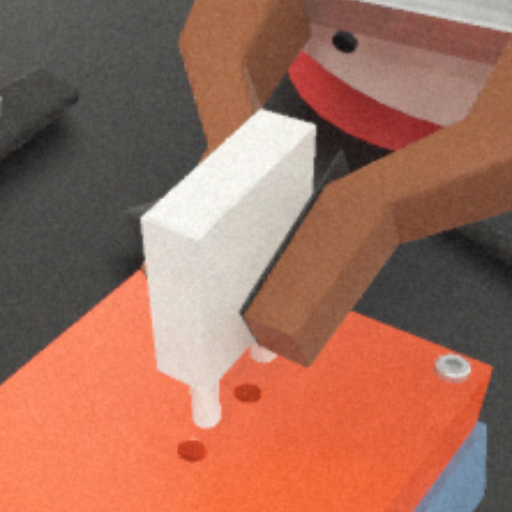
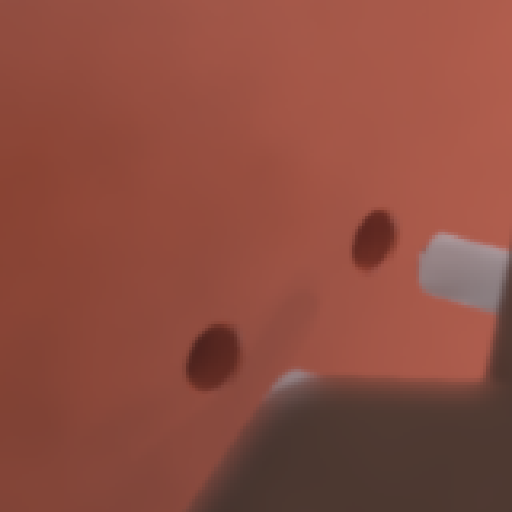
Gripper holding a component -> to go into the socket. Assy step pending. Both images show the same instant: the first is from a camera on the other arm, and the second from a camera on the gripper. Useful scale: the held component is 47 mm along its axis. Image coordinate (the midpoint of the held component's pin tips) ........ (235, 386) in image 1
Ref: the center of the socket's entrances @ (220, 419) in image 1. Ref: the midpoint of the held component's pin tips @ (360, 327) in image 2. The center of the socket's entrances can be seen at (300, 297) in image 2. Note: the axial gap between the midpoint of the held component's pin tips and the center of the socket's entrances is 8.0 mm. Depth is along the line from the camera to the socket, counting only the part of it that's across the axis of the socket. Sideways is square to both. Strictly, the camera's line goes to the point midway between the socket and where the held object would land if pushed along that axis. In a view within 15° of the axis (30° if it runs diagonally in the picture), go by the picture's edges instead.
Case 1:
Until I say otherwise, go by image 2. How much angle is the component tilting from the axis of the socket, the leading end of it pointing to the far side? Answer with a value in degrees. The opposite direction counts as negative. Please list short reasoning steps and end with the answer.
If it were straight, the component would be seen about 55° from end-on
It's seen about 58° from end-on
Its back end leans 58 - 55 = 3° to the far side, so its leading end points to the near side
Final answer: -3
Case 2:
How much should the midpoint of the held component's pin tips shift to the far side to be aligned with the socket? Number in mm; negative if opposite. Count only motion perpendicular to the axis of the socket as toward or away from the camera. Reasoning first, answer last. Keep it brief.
Image 2: leading end at (360, 327), socket at (300, 297)
Image 1: leading end at (235, 386), socket at (220, 419)
Let g be the gap along the axis, d the offset away from image 2's camera, and s the offset downward in image 2
s ≈ 0.2 mm
In image 2 it looks 4.7 mm out along the axis: 0.78 g + 0.62 d = 4.7
In image 1 it looks 2.4 mm across the axis (right is positive): -0.98 d - 0.17 s = 2.4
Solving: g = 8.0 mm, d = -2.5 mm
Final answer: 2.5
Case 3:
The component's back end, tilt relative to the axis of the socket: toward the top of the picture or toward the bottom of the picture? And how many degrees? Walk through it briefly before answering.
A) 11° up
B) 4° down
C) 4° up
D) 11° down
Leading end at (360, 327)
10 mm back along its center line: (482, 367)
If it were straight, that would be at (475, 375)
The difference has a component of 9.9 px toward the top of the picture
At about 14.88 px/mm, that's 9.9 / 14.88 = 0.7 mm
Its back end leans asin(0.7 / 10) = 4° that way, so its leading end points toward the bottom of the picture
Final answer: C
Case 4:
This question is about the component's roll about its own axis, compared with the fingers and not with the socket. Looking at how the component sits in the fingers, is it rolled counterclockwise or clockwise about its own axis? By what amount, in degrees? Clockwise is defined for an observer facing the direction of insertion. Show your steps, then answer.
Across its leading end, its midline runs from (356, 301) to (365, 352)
Square in the fingers, that would run from (356, 301) to (364, 352)
So it's rolled about 1° counterclockwise
Final answer: 1° counterclockwise
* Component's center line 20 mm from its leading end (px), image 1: (233, 305)
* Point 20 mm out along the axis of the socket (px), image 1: (223, 338)
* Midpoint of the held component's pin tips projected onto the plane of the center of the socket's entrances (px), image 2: (280, 292)
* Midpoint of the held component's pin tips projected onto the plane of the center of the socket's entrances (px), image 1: (234, 417)
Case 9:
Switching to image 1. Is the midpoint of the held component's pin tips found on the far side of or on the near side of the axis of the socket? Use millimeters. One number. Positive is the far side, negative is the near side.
0.7
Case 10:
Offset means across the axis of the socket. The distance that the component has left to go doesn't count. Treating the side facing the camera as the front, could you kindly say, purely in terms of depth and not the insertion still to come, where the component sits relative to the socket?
Behind it
